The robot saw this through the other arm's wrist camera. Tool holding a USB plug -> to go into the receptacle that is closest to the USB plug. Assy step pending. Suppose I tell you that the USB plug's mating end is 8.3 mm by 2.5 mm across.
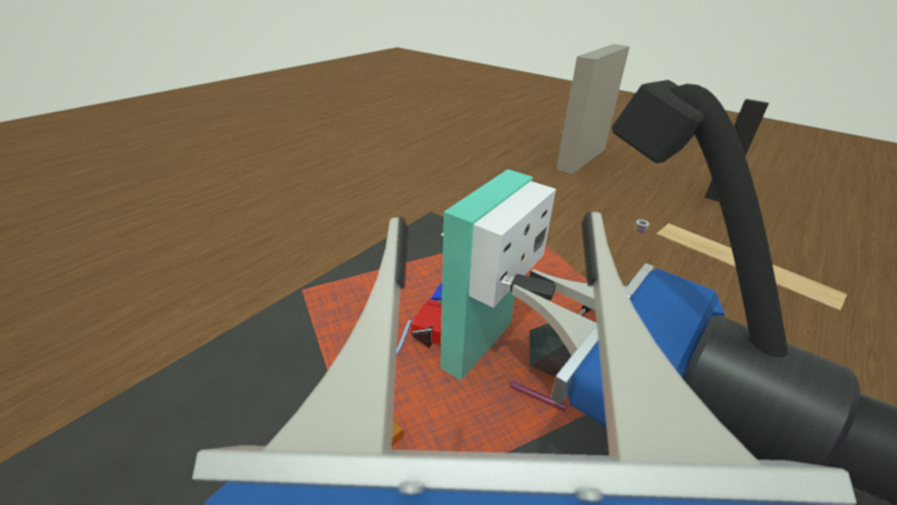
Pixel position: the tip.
(503, 279)

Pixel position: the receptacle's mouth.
(503, 275)

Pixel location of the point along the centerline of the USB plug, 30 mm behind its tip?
(547, 290)

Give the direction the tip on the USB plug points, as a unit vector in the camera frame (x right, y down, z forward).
[-0.91, -0.22, 0.35]

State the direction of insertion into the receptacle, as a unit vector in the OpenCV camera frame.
[-0.81, -0.35, 0.47]

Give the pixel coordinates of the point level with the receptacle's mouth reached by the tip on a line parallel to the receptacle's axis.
(499, 278)

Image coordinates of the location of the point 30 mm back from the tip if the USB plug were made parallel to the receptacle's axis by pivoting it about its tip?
(543, 297)

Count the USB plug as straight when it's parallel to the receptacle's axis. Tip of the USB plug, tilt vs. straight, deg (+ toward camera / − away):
7°

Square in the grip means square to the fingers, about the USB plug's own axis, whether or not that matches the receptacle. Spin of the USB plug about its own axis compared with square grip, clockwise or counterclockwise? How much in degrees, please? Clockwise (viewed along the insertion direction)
Hard to tell from this view: probably between 19 degrees clockwise and 19 degrees counterclockwise. A closer look or another angle would help.

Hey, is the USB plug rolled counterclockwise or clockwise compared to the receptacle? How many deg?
Can't tell exactly from this view: probably between 17 degrees clockwise and 20 degrees counterclockwise. I'd look again from closer, or from another side.

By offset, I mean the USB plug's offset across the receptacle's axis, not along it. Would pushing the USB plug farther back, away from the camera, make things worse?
No

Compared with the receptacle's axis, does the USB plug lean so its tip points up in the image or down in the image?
Down

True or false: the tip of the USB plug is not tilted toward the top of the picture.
True

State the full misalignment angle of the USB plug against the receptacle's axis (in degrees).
12 degrees
